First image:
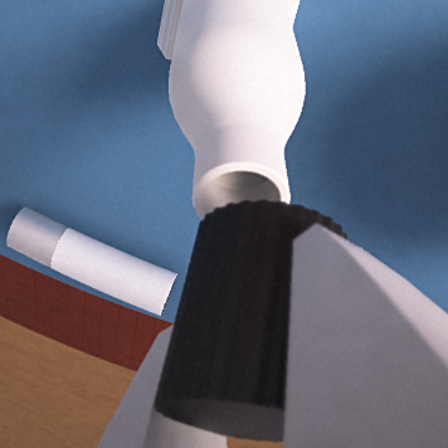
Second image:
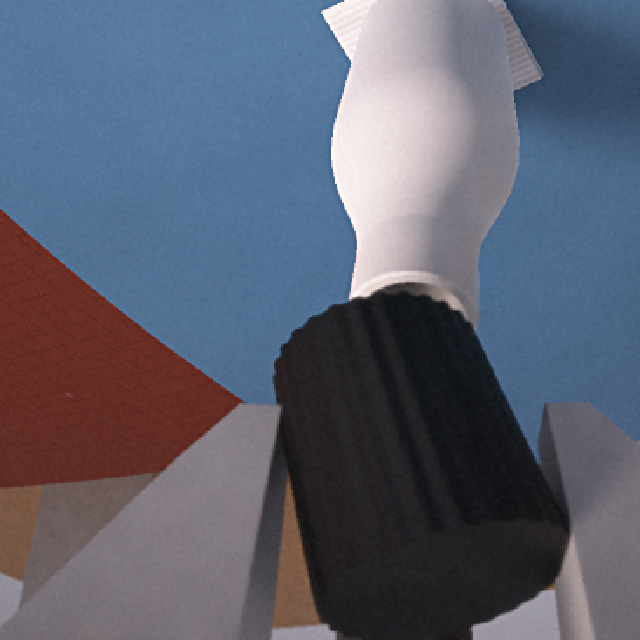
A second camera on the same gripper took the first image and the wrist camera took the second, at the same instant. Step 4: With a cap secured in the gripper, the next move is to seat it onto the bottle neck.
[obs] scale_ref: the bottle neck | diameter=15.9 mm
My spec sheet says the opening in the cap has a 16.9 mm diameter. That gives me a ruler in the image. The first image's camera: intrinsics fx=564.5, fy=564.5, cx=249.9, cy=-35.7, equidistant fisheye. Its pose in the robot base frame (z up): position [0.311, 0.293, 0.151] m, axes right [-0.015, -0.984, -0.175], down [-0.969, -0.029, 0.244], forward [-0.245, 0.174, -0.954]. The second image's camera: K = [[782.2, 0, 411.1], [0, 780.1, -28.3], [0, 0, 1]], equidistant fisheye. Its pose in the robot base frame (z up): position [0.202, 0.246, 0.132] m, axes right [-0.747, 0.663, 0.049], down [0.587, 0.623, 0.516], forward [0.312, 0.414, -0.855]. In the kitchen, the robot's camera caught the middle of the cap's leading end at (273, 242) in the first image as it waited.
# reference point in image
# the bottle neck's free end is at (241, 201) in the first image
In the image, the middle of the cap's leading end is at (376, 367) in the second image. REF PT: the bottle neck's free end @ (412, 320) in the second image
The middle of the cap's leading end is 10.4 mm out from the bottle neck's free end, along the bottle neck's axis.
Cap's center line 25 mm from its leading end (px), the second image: (440, 561)
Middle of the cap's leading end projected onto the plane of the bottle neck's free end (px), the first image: (268, 197)
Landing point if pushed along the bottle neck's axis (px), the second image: (384, 302)
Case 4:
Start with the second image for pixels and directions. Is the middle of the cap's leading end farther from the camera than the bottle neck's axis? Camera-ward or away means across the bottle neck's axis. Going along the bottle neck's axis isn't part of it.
No
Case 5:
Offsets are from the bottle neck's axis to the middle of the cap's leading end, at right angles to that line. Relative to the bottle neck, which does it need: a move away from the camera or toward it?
away
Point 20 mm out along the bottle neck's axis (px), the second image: (402, 454)
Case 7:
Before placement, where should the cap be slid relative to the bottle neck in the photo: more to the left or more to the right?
It should be slid more to the right.
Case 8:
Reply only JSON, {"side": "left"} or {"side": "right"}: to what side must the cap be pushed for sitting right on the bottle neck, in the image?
{"side": "right"}
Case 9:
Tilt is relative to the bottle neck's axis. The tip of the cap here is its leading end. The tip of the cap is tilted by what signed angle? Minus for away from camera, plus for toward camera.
-2.3°
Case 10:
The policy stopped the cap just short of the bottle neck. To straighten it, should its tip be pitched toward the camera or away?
Its tip should be pitched toward the camera.
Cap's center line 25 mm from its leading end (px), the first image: (248, 402)
